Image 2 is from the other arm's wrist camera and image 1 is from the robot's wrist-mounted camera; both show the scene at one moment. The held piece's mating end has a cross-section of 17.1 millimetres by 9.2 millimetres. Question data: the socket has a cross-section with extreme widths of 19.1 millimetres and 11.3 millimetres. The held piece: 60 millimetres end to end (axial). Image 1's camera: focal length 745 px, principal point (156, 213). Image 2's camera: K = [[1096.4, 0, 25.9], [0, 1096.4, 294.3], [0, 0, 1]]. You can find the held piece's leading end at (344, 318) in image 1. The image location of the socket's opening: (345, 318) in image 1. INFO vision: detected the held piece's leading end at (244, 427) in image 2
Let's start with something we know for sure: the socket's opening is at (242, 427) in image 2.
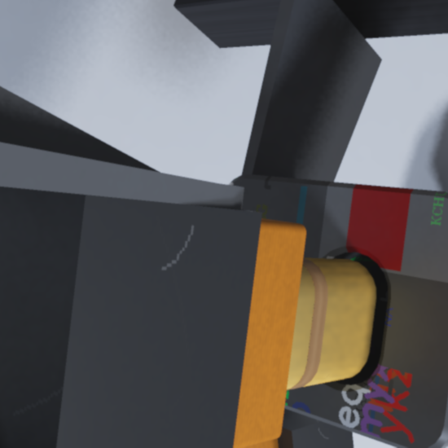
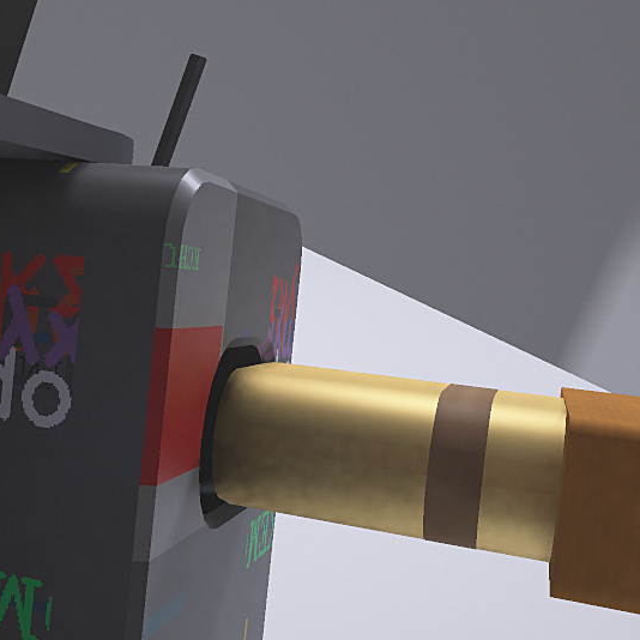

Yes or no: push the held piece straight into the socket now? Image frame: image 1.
Yes. It's lined up and straight, so push it straight in.
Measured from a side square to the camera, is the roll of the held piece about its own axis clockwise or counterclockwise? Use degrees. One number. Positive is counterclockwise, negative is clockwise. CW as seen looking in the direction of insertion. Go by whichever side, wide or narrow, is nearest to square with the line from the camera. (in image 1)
-16
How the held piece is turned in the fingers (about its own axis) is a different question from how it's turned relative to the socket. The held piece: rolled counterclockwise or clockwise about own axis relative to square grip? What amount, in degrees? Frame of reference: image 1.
0 deg
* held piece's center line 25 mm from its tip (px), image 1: (235, 326)
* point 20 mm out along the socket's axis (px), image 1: (261, 324)
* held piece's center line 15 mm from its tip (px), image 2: (471, 462)
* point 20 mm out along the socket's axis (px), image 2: (554, 475)
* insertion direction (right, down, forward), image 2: [-0.90, -0.10, 0.42]
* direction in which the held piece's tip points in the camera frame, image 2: [-0.90, -0.10, 0.42]
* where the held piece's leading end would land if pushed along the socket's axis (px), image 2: (242, 427)
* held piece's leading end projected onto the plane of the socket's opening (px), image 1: (345, 318)
